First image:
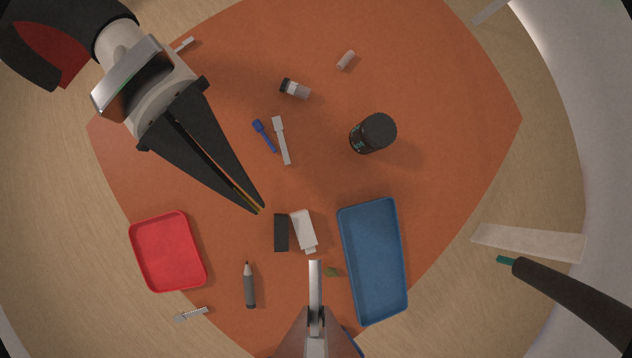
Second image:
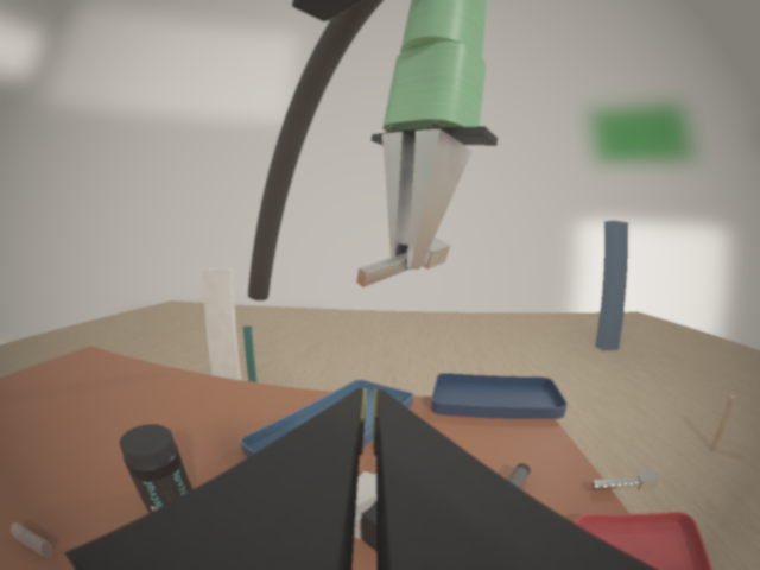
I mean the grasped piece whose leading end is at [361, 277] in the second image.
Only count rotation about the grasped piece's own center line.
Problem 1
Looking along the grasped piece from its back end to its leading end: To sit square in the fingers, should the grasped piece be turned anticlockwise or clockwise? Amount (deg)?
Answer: 16 deg clockwise

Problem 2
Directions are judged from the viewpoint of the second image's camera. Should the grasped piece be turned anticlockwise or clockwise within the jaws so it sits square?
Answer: Anticlockwise

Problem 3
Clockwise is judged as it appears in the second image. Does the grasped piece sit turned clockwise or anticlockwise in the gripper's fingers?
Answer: Clockwise
